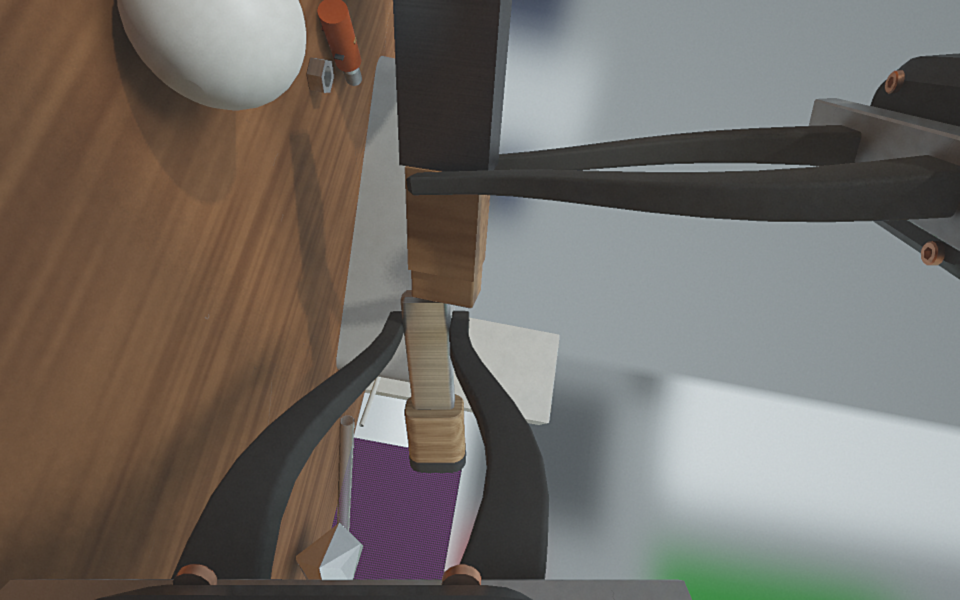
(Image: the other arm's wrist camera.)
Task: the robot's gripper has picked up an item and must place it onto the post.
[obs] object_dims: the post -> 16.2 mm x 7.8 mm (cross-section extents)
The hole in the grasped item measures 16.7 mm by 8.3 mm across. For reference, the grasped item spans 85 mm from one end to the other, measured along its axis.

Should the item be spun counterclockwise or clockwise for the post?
Counterclockwise

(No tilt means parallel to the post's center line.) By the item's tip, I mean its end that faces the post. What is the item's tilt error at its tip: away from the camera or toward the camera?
The tip is off by 5° away from the camera.

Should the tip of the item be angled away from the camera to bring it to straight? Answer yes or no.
no

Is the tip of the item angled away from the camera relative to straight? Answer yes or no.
yes

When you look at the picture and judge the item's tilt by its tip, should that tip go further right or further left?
The tip should go further right.

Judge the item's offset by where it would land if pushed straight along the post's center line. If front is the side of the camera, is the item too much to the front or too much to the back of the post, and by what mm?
Too much to the front, 3.5 mm.

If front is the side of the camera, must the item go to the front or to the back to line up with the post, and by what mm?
To the back, 3.5 mm.

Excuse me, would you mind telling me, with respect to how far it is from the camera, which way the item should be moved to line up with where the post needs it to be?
Farther from the camera

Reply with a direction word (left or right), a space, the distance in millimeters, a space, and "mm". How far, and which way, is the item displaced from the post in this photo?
right 7.2 mm

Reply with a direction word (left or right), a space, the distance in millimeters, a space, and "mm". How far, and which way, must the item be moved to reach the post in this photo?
left 7.2 mm
